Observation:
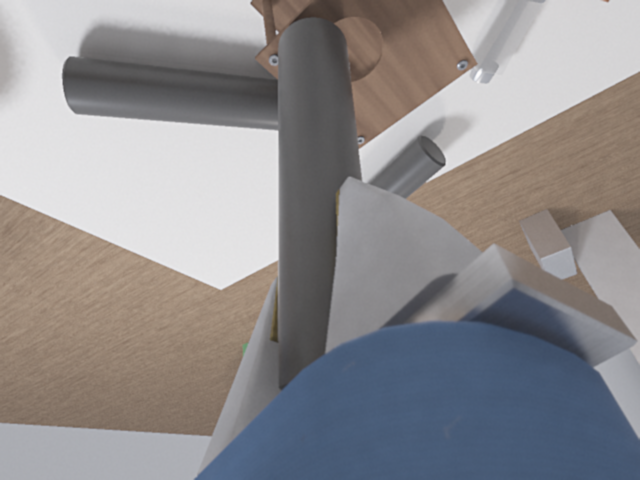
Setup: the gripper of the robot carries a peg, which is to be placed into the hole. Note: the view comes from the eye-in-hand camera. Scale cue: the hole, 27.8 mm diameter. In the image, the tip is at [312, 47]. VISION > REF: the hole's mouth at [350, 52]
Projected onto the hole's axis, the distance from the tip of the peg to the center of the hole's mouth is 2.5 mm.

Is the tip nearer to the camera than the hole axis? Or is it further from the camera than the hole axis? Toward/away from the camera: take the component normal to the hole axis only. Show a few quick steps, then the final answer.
Tip at [312, 47], hole at [350, 52]
Gap along the axis ≈ 2.5 mm
Pushed straight in, it lands at [311, 44]
Its miss has a component of 21.3 px nearer to the camera
Scale that way ≈ 2.34 px/mm
Offset = 21.3 / 2.34 = 9.1 mm
Answer: nearer
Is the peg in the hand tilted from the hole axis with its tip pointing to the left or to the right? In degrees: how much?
right, 8 deg
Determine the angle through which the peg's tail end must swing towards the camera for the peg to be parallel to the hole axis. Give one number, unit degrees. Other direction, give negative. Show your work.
Tip at [312, 47]
50 mm back along its center line: [318, 148]
If it were straight, that would be at [333, 128]
The difference has a component of 15.0 px further from the camera
At about 2.35 px/mm, that's 15.0 / 2.35 = 6.4 mm
Its tail end leans asin(6.4 / 50) = 7° that way, so its tip points nearer to the camera
Answer: 7
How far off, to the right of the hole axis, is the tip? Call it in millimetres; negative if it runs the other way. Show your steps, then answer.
Tip at [312, 47], hole at [350, 52]
Gap along the axis ≈ 2.5 mm
Pushed straight in, it lands at [311, 44]
Its miss has a component of 34.8 px to the left
Scale that way ≈ 2.5 px/mm
Offset = 34.8 / 2.5 = 13.9 mm
Answer: -13.9
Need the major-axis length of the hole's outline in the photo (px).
70 px
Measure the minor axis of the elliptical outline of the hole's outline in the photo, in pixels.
61 px
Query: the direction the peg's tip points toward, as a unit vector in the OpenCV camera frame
[-0.05, -0.90, 0.44]
